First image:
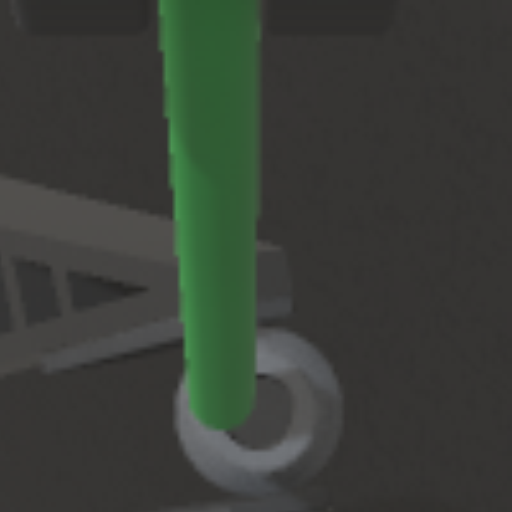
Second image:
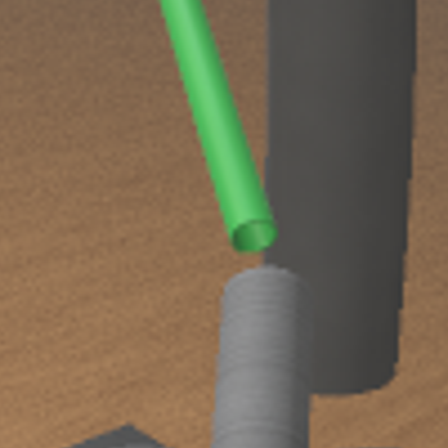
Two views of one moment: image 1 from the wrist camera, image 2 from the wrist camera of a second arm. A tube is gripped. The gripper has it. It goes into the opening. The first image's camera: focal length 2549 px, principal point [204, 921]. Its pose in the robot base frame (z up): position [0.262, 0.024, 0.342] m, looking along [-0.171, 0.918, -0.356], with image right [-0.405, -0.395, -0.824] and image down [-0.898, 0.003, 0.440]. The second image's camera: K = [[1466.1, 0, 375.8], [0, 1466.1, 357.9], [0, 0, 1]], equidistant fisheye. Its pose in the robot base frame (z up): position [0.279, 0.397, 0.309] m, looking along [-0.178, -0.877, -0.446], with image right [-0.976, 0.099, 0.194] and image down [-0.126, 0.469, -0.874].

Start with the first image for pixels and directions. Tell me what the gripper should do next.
Tilt the tube's rear end 16 deg toward the bottom of the picture, pivoting on its tip. Shift the tube 3.4 mm right and 1.3 mm toward the bottom of the picture. Then slide it straight in.
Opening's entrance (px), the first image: [259, 412]
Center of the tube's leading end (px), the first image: [221, 397]
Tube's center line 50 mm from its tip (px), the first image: [215, 189]
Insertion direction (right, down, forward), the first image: [0.02, -0.20, 0.98]
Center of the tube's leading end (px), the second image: [253, 236]
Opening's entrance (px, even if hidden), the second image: [268, 293]
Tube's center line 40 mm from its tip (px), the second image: [193, 41]
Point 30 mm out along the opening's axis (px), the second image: [279, 117]
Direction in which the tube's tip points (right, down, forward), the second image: [0.27, 0.75, -0.61]
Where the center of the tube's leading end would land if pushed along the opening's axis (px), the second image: [251, 277]
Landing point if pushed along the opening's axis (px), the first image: [222, 398]
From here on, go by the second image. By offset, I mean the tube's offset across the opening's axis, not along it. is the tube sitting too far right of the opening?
no
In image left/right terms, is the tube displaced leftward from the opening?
Yes
